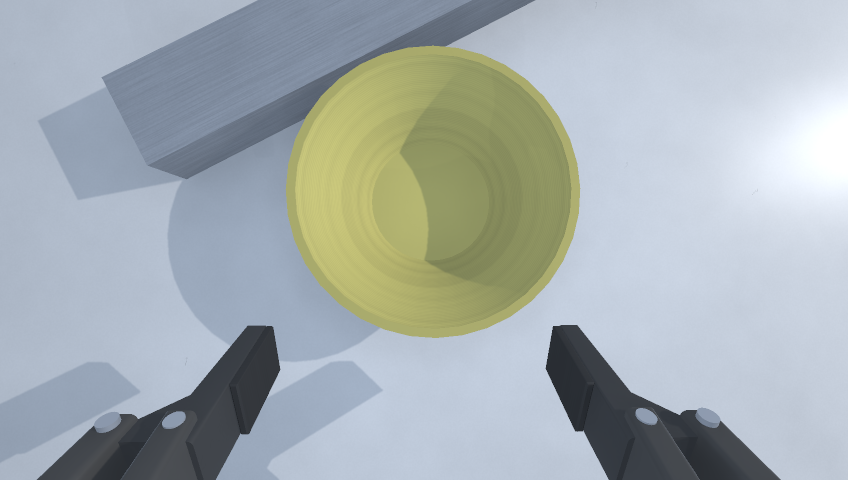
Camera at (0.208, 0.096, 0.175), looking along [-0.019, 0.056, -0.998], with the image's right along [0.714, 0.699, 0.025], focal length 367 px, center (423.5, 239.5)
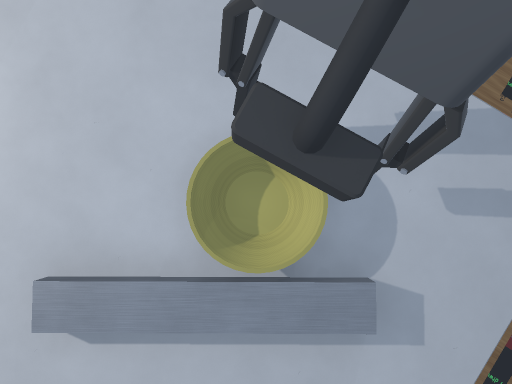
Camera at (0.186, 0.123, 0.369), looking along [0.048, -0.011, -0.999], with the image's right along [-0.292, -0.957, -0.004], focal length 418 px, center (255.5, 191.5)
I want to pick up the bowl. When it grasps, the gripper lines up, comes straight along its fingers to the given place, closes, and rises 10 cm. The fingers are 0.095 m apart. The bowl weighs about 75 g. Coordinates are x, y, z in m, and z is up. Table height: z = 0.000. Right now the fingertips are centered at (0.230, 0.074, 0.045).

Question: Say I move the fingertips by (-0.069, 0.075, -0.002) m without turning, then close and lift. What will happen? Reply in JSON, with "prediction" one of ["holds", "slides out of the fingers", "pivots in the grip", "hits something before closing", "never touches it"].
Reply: {"prediction": "never touches it"}

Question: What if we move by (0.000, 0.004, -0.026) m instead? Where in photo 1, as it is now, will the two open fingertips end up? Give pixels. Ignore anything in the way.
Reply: (306, 327) and (532, 326)

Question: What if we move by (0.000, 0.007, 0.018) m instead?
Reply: (272, 344) and (585, 343)
